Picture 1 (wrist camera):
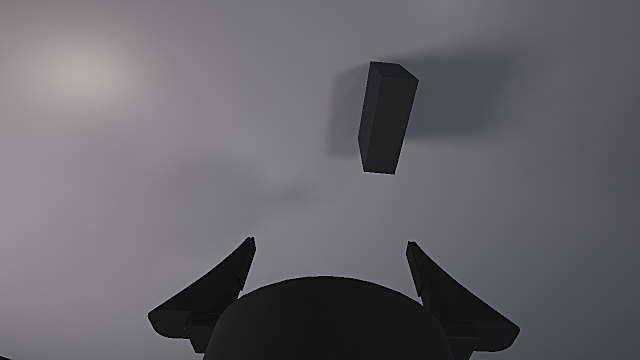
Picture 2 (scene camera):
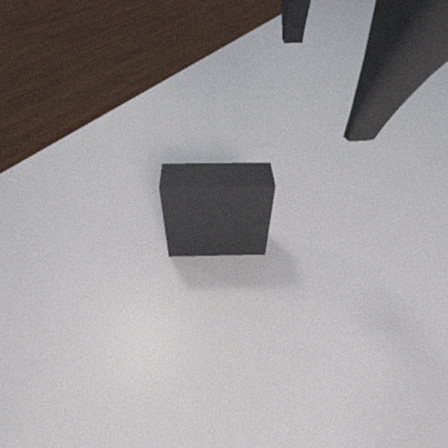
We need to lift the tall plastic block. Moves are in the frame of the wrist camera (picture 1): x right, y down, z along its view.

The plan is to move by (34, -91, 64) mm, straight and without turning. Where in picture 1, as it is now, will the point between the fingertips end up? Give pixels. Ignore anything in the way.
(370, 107)

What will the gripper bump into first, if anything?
Nothing

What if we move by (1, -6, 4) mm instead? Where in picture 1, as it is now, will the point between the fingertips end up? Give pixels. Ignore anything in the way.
(331, 233)

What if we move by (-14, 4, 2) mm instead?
(304, 250)

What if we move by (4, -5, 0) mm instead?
(337, 235)

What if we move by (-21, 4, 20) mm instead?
(294, 244)
